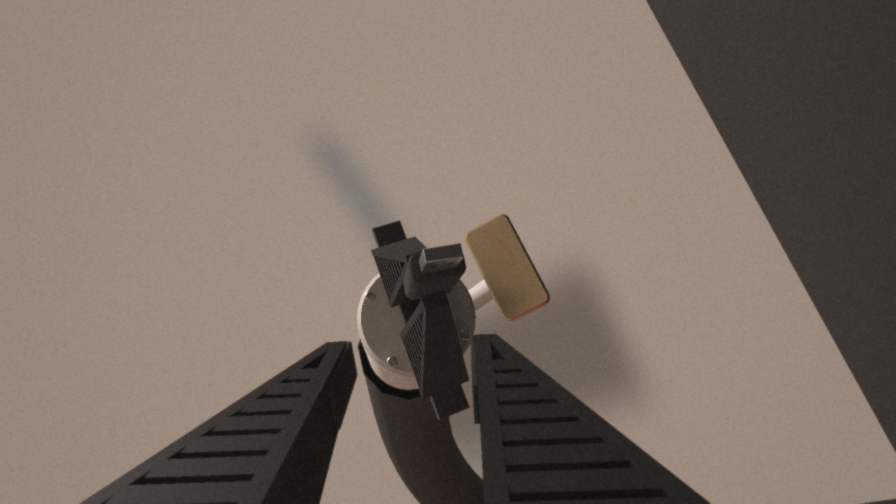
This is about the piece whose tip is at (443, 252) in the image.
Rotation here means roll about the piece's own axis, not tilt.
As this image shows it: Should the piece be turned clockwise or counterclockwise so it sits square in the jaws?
counterclockwise
